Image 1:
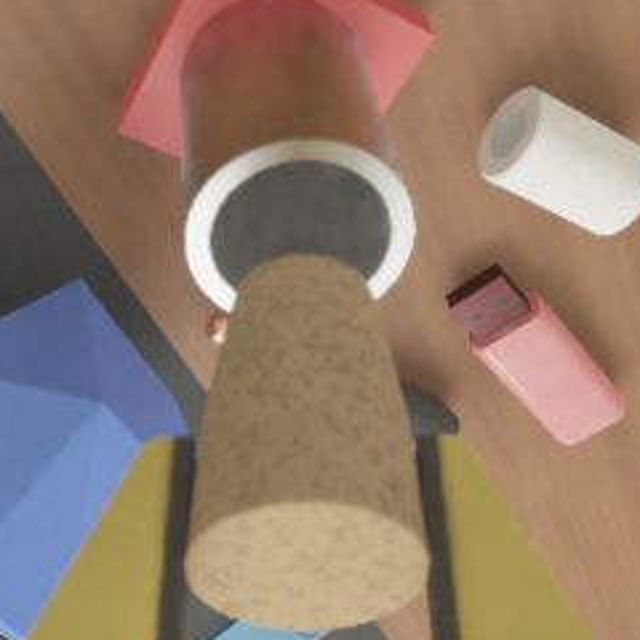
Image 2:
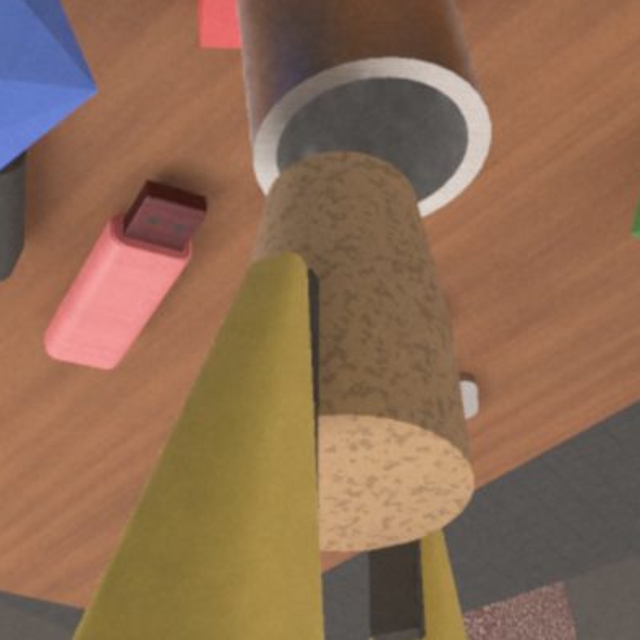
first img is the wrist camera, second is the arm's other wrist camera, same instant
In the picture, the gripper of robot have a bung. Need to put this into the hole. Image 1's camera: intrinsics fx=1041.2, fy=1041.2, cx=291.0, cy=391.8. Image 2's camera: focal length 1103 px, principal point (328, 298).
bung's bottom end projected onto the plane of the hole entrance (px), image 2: (333, 164)
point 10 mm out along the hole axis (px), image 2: (384, 212)
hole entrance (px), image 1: (300, 240)
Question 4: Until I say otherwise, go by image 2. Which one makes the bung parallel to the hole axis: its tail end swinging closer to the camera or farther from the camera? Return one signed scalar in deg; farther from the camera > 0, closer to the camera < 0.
4.2
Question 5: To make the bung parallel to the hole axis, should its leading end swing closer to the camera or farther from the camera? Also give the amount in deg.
4.2 degrees closer
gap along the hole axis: 7.4 mm
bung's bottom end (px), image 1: (303, 308)
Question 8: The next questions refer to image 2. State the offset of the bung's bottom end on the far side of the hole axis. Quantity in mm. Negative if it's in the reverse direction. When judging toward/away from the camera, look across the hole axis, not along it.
0.8
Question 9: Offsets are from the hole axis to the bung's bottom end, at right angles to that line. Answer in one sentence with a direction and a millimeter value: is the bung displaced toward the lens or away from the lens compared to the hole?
It is displaced 0.8 mm away from the lens.
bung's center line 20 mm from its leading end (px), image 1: (305, 431)
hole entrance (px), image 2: (372, 151)
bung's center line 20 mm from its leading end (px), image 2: (342, 339)
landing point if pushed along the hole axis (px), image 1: (297, 272)
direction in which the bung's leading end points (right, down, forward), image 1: [0.00, -0.76, 0.65]
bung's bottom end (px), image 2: (341, 208)
